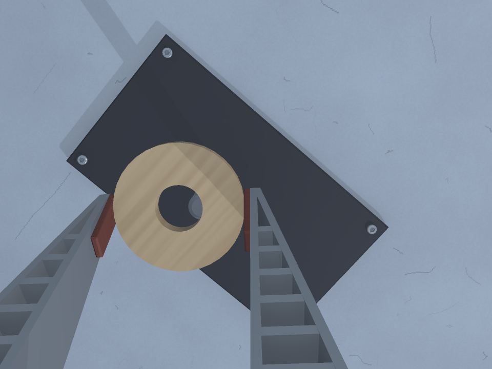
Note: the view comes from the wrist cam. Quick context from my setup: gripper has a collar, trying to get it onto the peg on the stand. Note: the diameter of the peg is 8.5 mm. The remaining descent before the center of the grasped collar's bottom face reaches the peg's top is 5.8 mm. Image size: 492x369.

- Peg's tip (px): (200, 207)
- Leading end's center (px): (181, 204)
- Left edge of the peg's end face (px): (191, 207)
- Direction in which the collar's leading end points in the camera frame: [0.01, -0.17, 0.99]
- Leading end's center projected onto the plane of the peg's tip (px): (184, 200)
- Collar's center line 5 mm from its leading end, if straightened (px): (178, 208)

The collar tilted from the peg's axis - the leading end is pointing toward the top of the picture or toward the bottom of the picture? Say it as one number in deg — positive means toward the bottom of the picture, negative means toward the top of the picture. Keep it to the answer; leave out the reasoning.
0

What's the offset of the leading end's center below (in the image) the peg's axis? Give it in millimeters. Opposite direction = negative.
-2

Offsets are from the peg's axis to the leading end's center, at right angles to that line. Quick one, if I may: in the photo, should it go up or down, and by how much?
Down, 2 mm

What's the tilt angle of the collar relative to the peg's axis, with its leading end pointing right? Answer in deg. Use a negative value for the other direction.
-1
